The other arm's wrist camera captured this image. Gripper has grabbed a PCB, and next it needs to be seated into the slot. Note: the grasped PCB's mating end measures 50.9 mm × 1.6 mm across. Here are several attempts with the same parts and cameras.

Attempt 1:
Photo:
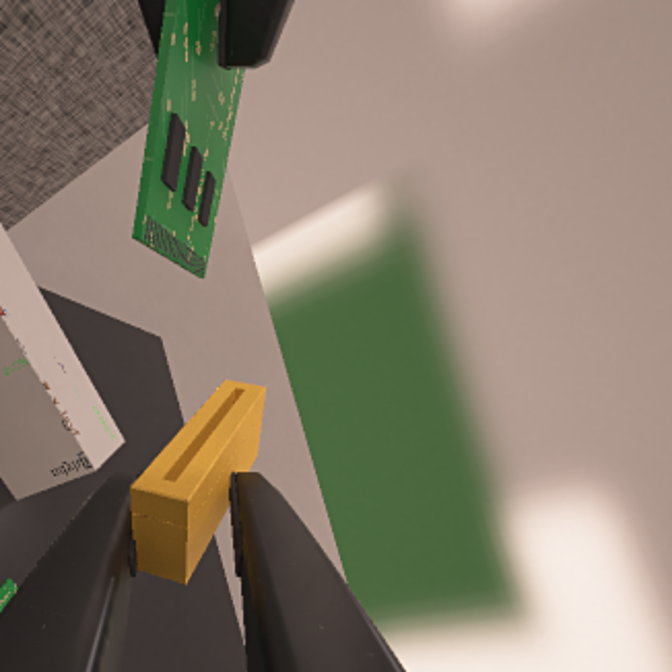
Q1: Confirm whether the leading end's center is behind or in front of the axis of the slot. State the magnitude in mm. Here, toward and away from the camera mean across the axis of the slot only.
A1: behind, 3 mm
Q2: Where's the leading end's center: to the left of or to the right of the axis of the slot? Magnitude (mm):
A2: left, 9 mm
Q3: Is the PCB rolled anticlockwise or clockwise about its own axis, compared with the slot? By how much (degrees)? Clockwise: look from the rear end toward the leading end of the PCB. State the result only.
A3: anticlockwise, 6.2°
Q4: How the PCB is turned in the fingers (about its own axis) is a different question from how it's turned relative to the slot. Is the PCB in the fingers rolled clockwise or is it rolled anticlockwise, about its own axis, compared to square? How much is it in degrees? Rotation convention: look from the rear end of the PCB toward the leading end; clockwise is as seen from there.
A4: anticlockwise, 0.9°
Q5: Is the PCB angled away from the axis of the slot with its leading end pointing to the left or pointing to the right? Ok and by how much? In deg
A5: left, 9.7°
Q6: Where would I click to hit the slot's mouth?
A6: (210, 427)
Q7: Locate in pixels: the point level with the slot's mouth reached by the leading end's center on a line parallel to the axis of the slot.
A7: (175, 420)
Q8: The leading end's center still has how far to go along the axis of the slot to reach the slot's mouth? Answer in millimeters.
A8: 37 mm

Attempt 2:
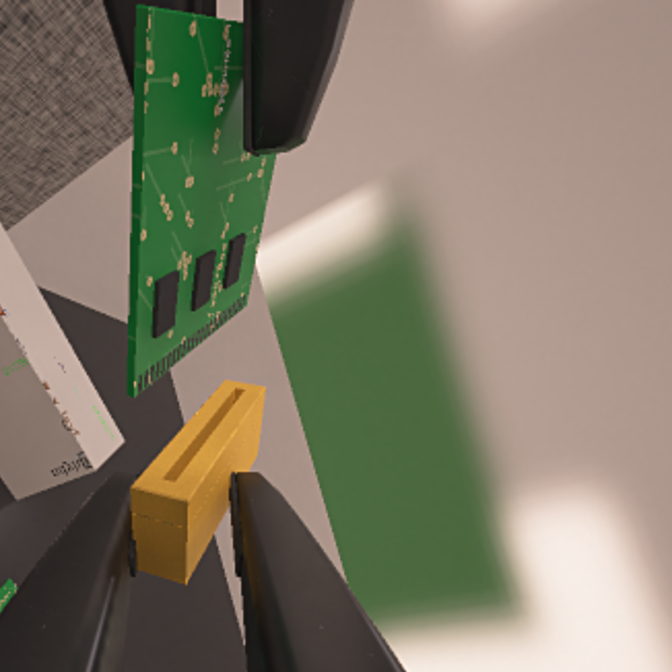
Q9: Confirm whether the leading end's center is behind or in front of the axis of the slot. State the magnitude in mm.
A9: in front, 6 mm
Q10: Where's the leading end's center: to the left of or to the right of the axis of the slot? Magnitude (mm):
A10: left, 4 mm
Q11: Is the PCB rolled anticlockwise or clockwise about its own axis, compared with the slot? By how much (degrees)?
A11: clockwise, 6.1°
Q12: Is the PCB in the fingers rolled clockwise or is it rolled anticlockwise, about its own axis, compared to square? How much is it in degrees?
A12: clockwise, 9.9°
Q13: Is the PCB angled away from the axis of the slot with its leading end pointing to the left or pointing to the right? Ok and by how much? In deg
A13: left, 5.4°
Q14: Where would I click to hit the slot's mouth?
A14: (210, 427)
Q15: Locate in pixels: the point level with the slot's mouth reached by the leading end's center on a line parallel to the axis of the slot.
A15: (193, 438)
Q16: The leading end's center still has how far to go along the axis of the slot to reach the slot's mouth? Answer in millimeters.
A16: 23 mm

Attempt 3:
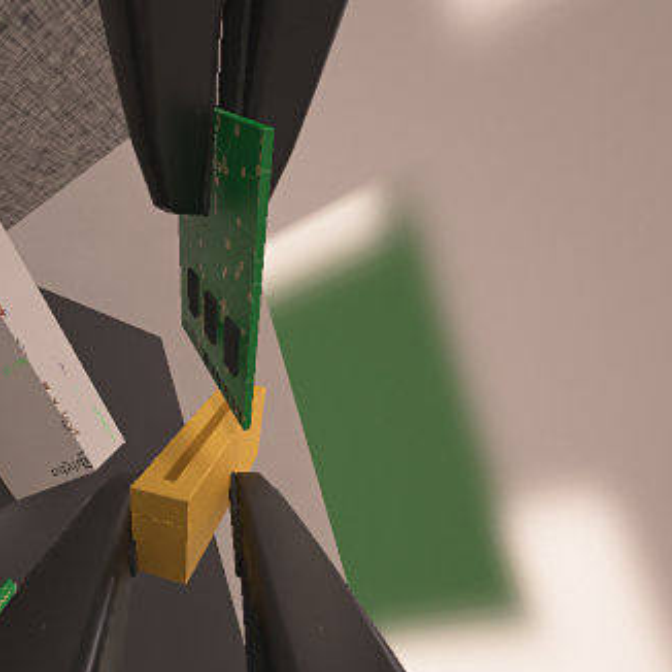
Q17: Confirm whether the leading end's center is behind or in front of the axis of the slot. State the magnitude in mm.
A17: behind, 3 mm
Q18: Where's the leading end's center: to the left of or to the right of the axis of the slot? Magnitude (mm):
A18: left, 1 mm
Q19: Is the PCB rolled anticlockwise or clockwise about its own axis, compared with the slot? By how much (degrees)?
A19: anticlockwise, 36.6°
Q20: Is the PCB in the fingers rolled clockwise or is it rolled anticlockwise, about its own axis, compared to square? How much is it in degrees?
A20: clockwise, 10.1°
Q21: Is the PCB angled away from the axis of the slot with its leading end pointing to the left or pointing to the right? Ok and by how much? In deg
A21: right, 2.2°
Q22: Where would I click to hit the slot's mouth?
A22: (210, 427)
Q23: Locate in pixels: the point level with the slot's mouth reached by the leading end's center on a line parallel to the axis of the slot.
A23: (208, 420)
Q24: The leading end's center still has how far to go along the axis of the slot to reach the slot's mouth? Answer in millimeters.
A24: 13 mm
